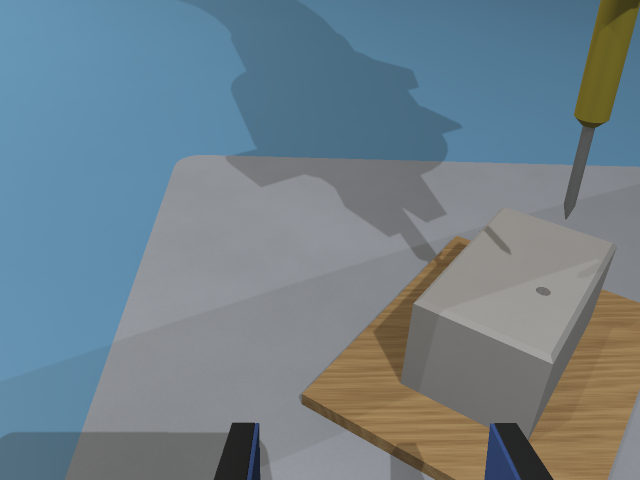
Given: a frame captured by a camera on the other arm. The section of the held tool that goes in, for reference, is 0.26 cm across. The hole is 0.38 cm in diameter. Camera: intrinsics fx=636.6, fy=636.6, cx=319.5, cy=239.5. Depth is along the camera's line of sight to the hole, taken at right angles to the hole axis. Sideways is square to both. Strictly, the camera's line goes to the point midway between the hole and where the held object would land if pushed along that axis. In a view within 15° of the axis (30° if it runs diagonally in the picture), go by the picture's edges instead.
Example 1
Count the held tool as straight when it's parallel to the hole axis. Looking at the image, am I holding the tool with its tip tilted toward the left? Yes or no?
No
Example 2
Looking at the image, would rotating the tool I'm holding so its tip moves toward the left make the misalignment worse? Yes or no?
No
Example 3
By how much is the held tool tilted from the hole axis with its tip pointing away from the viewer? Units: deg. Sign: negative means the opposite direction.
0
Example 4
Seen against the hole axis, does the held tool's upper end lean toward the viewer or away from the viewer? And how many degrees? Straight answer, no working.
0°
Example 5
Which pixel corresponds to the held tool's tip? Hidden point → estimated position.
[565, 218]
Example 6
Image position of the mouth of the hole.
[543, 291]
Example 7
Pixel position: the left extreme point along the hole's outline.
[536, 289]
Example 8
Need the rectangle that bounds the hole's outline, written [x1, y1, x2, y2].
[536, 286, 550, 295]
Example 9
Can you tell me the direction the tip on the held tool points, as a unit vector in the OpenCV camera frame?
[-0.01, 0.85, 0.53]
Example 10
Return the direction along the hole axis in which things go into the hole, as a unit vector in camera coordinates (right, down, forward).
[-0.05, 0.84, 0.55]
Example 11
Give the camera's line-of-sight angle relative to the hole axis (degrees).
56
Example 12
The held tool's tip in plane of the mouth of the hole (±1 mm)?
No
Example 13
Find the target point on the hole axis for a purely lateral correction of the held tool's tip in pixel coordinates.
[565, 217]
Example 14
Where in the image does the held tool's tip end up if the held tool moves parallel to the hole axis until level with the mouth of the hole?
[543, 293]
